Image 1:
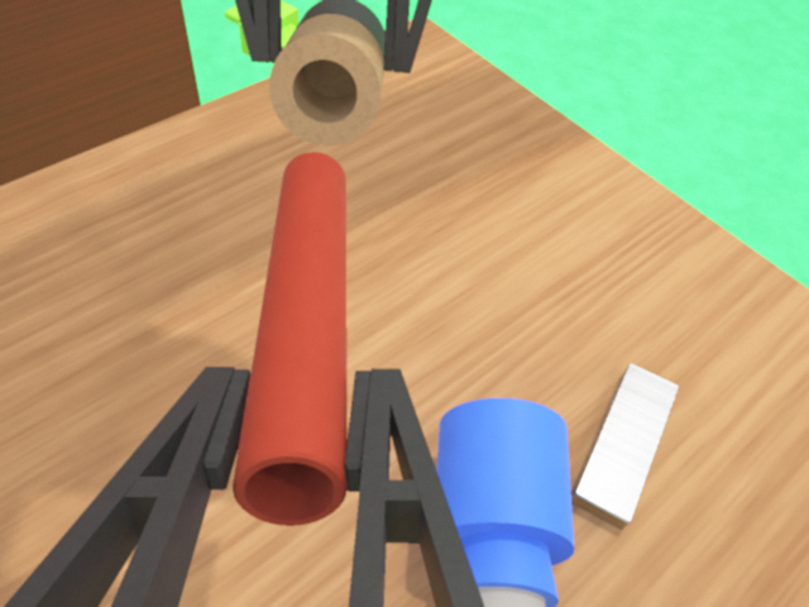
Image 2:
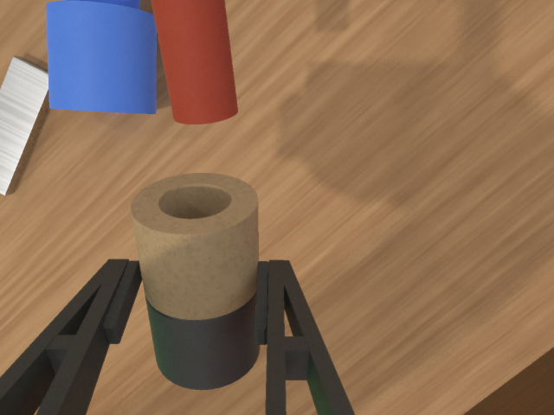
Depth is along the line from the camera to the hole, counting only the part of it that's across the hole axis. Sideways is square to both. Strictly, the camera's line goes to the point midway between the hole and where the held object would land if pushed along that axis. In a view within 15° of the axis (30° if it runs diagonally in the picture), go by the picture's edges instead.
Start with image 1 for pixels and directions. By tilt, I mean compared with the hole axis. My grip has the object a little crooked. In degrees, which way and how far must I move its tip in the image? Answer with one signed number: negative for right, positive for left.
-5°

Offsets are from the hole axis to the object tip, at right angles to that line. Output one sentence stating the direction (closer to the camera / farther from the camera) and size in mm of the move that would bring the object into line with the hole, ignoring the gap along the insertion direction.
Move it 14 mm closer to the camera.

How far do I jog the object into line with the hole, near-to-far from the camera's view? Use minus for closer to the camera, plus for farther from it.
-14 mm

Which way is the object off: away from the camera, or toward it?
away
